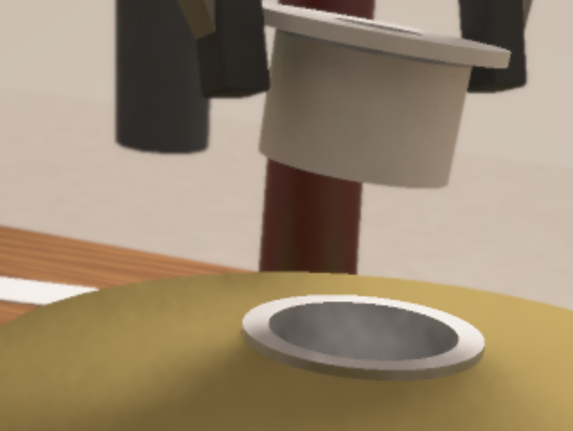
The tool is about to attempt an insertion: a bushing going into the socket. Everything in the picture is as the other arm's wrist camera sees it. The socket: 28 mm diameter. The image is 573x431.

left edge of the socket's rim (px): (268, 320)

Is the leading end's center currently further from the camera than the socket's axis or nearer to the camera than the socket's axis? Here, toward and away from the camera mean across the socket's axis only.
further
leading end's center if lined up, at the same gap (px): (378, 172)
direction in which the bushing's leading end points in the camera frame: [-0.17, 0.91, 0.39]
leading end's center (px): (353, 165)
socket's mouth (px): (363, 329)
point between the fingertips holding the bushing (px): (374, 92)

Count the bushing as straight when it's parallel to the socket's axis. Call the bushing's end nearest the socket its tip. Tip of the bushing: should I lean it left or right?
Right.

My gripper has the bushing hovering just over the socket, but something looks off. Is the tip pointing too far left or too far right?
Too far left.
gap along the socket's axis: 22.7 mm

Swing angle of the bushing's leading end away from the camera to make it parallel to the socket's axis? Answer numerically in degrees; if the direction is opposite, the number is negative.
2

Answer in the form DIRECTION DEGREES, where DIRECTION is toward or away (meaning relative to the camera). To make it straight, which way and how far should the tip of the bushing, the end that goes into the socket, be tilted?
away 2
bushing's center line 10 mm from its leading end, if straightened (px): (359, 92)
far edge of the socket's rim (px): (365, 302)
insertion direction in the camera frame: [-0.08, 0.91, 0.41]
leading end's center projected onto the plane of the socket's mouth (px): (340, 320)
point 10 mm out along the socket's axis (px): (370, 262)
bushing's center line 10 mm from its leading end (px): (366, 92)
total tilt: 5°
